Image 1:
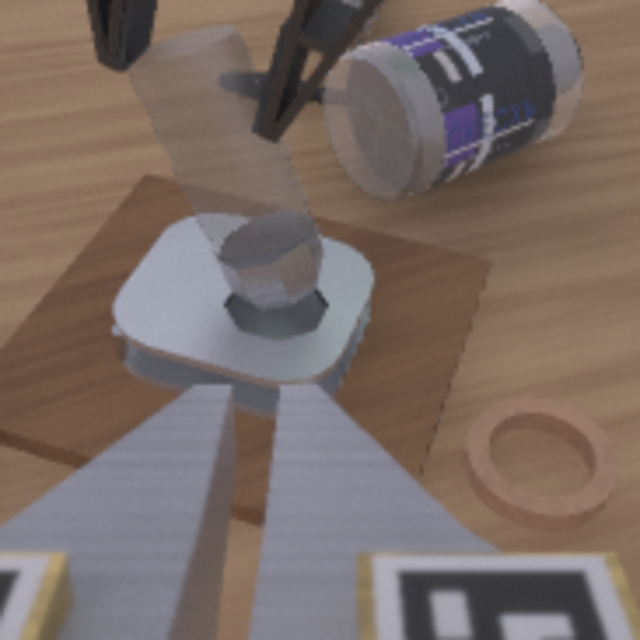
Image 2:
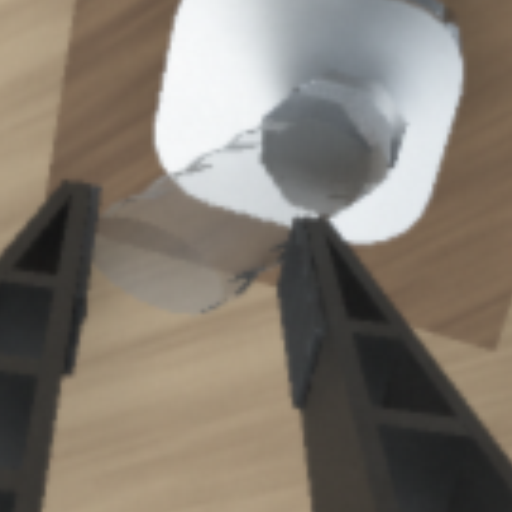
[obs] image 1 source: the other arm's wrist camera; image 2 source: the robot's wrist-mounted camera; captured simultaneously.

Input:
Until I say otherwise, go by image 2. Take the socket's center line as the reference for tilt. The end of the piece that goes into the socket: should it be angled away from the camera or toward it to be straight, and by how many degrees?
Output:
Toward the camera, 2°

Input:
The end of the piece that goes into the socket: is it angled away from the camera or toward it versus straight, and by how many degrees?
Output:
Away from the camera, 2°

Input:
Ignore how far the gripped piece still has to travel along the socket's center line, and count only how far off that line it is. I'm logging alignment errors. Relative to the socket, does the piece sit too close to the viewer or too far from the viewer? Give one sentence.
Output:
It sits too close to the viewer.
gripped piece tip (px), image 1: (284, 285)
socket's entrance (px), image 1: (276, 304)
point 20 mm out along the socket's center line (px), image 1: (278, 244)
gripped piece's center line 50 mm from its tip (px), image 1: (208, 112)
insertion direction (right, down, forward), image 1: [-0.06, 0.72, 0.69]
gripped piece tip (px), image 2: (347, 132)
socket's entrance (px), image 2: (342, 130)
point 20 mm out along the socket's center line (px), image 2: (333, 176)
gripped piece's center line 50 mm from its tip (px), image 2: (210, 223)
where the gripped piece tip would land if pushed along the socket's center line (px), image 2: (349, 121)
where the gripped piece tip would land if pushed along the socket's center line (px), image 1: (283, 299)

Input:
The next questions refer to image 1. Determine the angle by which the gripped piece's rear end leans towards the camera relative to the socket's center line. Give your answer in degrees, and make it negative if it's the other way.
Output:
-8
